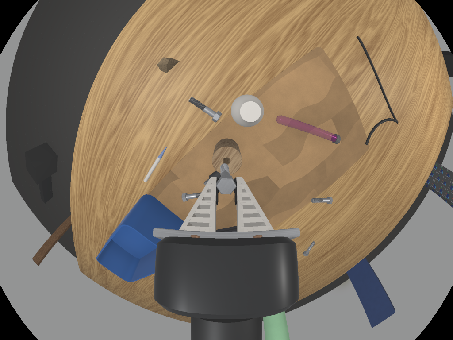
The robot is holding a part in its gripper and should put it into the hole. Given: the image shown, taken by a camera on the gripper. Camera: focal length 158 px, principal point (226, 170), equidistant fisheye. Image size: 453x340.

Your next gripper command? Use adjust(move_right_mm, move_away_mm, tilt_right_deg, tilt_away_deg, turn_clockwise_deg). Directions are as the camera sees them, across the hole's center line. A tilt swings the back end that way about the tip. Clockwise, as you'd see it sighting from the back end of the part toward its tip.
adjust(2.1, 2.5, -2, 4, 0)
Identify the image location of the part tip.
(224, 167)
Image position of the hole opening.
(226, 161)
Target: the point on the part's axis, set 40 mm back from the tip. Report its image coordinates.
(226, 184)
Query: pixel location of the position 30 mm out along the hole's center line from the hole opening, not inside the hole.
(226, 172)
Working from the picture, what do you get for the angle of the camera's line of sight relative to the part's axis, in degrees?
19 degrees
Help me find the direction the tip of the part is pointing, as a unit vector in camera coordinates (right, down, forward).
[-0.04, -0.33, 0.94]
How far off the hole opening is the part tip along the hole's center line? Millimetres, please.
Hard to tell at this size: about 17 to 36 mm. A closer look would settle it.
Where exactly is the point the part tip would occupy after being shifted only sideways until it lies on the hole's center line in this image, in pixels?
(226, 169)
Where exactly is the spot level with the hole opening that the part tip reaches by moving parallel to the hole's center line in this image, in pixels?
(224, 158)
